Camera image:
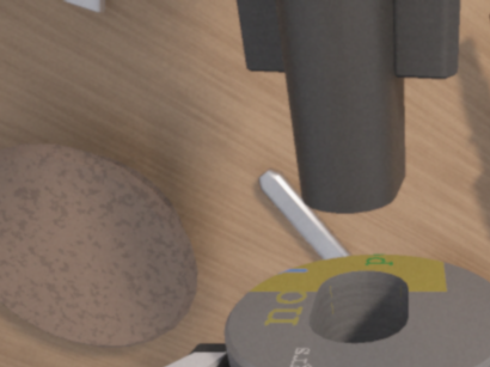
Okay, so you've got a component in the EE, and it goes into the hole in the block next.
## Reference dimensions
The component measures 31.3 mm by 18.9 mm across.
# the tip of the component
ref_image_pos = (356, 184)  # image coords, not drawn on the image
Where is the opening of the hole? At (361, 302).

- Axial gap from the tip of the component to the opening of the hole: 21.0 mm
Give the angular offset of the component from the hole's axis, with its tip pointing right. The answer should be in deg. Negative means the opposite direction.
0.8
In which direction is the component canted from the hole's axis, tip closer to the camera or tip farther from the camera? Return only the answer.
Farther
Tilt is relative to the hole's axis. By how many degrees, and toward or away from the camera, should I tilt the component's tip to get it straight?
3.8 degrees, toward the camera.
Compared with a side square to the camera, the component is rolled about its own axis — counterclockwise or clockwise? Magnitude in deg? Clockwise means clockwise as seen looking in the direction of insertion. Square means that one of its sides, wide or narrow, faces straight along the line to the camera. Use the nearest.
14.3 deg clockwise
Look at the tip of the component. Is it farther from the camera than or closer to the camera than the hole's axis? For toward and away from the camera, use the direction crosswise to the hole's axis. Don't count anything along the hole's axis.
Farther
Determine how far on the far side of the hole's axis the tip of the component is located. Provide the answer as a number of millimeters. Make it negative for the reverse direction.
12.9
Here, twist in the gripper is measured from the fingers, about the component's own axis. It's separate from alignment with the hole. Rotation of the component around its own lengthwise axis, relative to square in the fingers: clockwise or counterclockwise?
Counterclockwise
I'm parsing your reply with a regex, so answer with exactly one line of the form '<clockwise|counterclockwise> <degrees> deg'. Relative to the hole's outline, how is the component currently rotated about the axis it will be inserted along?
clockwise 8.2 deg
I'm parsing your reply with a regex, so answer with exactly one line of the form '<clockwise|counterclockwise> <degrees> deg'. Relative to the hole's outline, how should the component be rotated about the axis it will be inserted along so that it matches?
counterclockwise 8.2 deg
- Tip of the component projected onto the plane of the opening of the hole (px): (361, 276)
